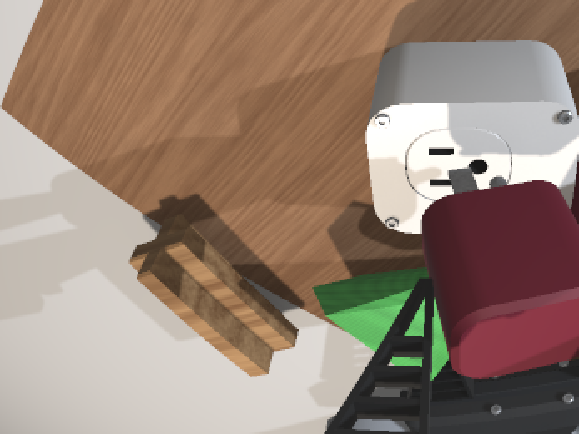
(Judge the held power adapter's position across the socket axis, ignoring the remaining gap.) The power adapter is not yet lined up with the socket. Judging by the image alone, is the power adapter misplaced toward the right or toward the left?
Toward the right

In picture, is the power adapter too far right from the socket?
Yes

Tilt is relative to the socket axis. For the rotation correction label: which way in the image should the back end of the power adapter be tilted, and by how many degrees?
Left, 12°

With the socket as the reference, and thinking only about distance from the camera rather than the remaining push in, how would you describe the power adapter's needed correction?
Further from the camera
